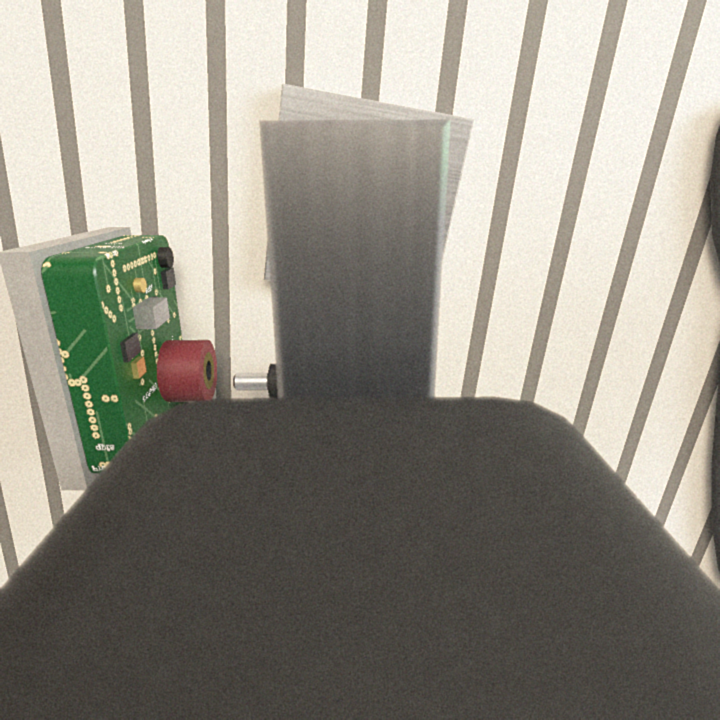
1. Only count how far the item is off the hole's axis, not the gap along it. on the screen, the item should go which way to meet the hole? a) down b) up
b
